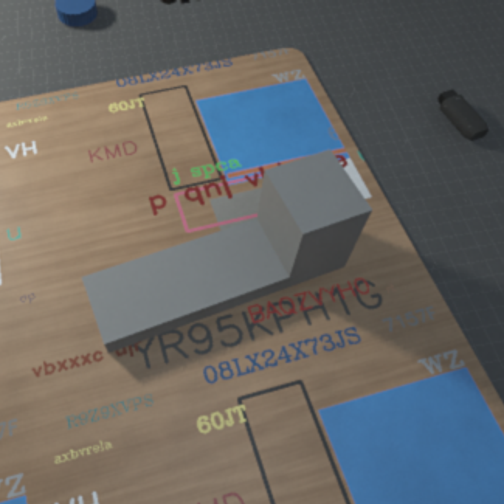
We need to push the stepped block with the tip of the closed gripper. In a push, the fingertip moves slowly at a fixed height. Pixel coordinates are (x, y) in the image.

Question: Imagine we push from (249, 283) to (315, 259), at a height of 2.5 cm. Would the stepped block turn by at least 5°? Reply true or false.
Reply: true
